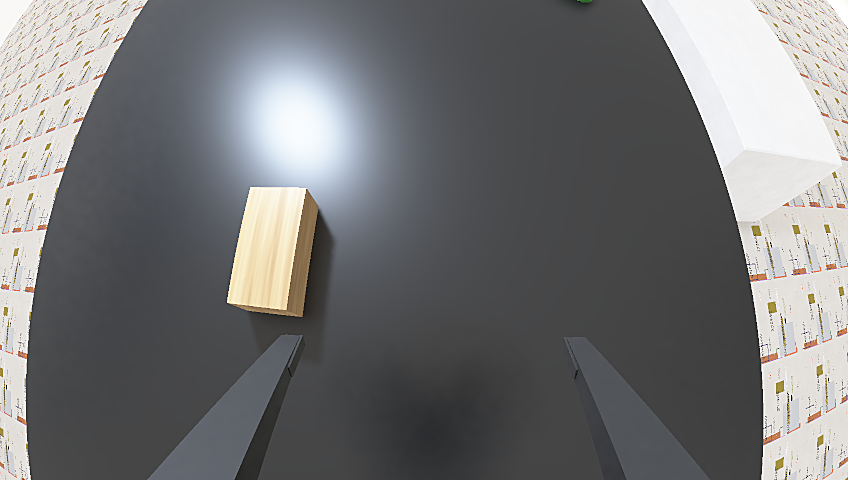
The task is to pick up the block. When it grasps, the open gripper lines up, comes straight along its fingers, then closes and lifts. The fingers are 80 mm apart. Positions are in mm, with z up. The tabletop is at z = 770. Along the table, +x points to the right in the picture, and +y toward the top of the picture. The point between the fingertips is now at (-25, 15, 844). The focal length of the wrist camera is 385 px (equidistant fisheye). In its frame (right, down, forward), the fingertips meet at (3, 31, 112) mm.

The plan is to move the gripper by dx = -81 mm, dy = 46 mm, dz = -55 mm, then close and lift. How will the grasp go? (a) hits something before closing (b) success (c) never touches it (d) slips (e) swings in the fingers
b

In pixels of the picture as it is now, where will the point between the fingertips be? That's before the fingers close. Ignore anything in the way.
(270, 253)

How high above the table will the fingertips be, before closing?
19 mm

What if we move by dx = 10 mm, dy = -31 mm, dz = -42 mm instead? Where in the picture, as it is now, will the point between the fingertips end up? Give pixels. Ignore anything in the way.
(458, 424)

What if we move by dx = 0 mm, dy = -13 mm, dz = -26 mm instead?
(433, 384)
